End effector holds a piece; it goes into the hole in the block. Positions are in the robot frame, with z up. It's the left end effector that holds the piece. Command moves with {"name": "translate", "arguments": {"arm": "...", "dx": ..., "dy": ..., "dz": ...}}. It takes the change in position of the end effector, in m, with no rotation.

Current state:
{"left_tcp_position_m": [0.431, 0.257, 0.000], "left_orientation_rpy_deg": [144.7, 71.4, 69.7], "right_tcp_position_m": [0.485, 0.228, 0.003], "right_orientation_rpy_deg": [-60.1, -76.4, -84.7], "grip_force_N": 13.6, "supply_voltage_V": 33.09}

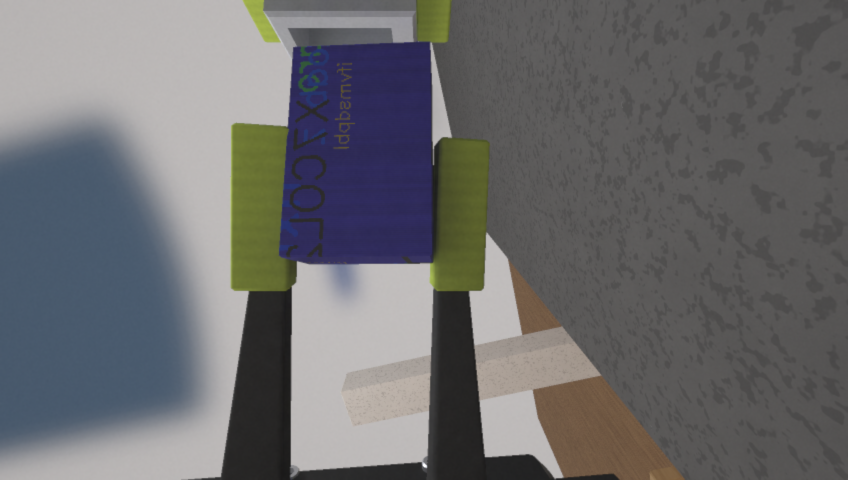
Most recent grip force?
13.6 N

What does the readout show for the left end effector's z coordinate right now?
0.000

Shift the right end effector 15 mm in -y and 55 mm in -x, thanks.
{"name": "translate", "arguments": {"arm": "right", "dx": -0.055, "dy": -0.015, "dz": 0.000}}
